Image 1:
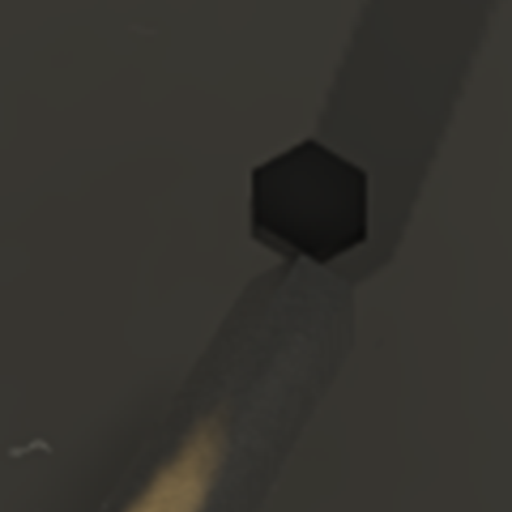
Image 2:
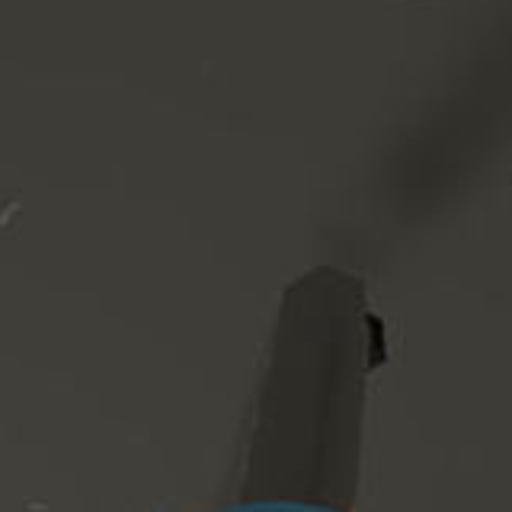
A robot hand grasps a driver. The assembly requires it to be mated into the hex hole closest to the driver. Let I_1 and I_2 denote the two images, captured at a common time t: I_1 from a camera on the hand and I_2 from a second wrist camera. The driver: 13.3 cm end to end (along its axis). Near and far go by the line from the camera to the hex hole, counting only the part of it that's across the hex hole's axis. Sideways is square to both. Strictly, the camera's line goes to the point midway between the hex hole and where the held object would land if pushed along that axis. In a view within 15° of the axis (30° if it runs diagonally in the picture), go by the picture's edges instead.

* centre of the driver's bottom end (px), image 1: (303, 308)
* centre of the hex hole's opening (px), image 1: (308, 205)
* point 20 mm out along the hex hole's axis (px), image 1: (300, 250)
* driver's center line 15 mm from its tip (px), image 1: (240, 413)
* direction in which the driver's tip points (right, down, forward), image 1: [0.17, -0.45, 0.88]
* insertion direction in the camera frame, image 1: [-0.02, -0.25, 0.97]
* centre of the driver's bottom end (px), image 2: (326, 304)
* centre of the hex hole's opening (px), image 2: (342, 340)
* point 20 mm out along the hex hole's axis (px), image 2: (283, 471)
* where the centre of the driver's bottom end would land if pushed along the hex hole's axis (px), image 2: (338, 280)
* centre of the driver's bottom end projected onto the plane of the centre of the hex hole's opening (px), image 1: (305, 298)

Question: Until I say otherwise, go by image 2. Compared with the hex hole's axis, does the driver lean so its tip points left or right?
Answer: left

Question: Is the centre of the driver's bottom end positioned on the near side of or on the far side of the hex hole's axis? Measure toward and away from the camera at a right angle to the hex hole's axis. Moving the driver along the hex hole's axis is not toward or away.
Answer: near side

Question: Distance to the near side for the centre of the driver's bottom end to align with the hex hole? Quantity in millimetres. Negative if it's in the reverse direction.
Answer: -5

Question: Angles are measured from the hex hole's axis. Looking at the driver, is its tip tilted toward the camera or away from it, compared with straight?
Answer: away

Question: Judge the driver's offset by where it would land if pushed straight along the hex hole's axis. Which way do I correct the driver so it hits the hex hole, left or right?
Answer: right

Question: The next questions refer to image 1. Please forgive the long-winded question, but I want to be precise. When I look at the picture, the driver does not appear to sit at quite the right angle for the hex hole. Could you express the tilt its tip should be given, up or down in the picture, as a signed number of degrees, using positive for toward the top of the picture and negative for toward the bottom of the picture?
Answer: -13°

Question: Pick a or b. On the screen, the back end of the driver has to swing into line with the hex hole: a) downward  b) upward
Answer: b
